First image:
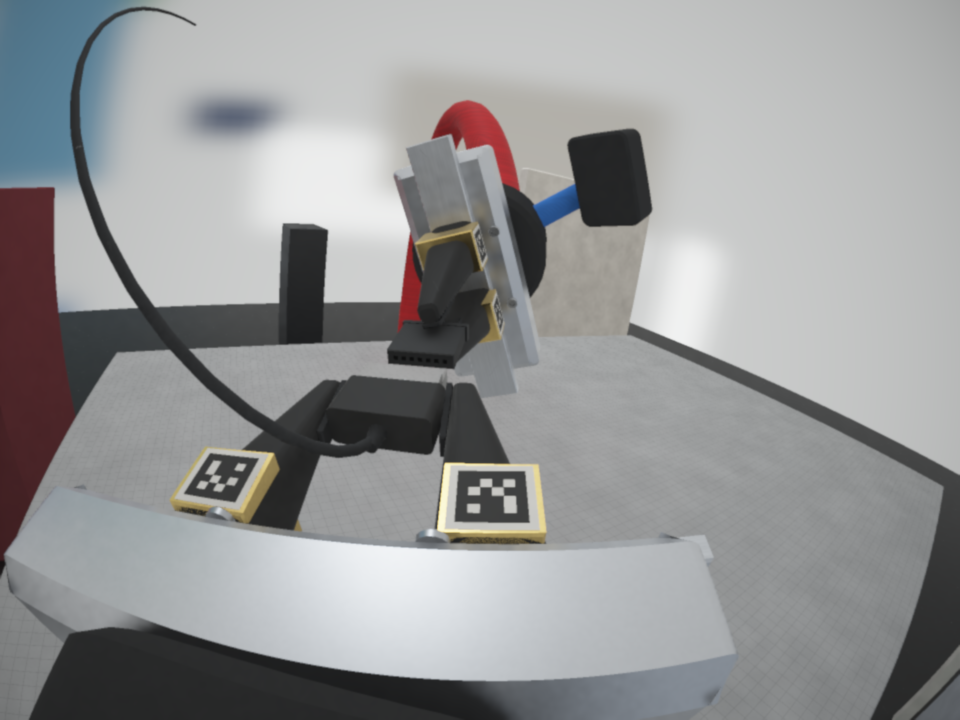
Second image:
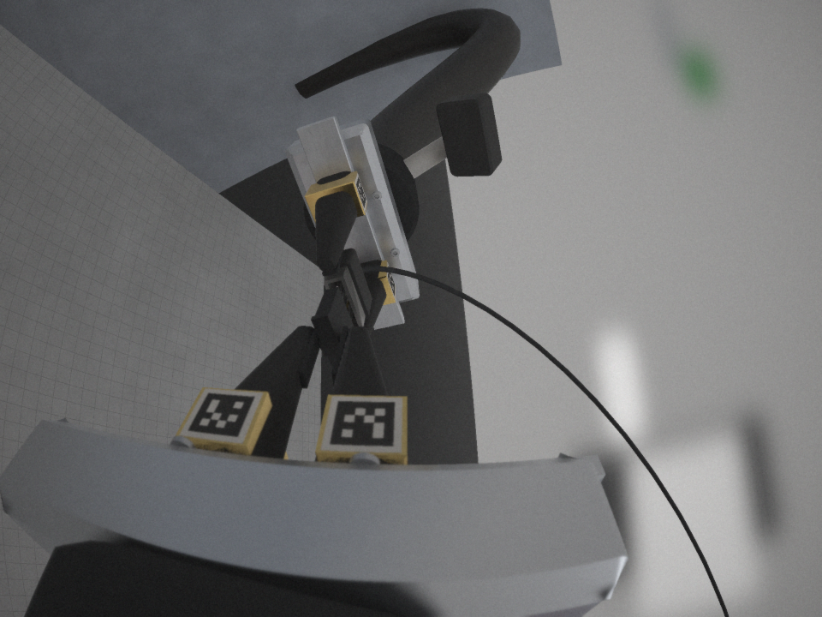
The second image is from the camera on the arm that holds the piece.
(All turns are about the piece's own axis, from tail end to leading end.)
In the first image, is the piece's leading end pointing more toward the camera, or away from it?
Toward

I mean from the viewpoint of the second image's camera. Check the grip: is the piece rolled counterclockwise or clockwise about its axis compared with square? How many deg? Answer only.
Counterclockwise, 15.1°

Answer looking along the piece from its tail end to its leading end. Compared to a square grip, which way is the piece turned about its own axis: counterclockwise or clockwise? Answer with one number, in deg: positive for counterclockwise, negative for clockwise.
15.1
